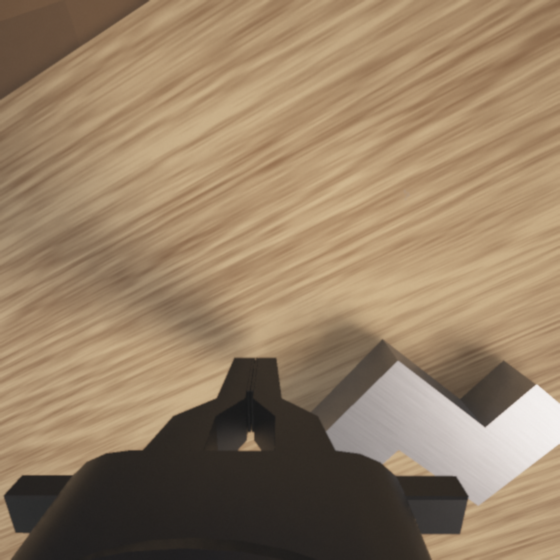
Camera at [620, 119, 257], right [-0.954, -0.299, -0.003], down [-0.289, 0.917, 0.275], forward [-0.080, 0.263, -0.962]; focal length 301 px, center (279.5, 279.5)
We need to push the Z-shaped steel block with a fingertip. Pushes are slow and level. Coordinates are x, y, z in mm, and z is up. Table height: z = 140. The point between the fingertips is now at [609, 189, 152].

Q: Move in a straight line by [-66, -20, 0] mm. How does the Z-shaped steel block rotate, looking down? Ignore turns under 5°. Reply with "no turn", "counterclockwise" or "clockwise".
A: clockwise
